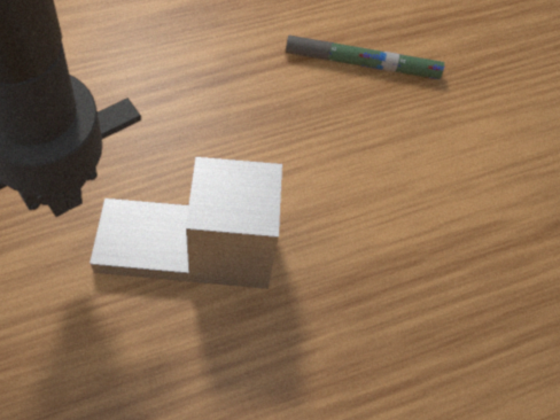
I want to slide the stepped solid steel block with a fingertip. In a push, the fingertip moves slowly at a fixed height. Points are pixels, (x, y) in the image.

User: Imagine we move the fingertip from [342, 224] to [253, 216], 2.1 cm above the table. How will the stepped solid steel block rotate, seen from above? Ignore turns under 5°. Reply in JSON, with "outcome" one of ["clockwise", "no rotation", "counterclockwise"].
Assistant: {"outcome": "counterclockwise"}
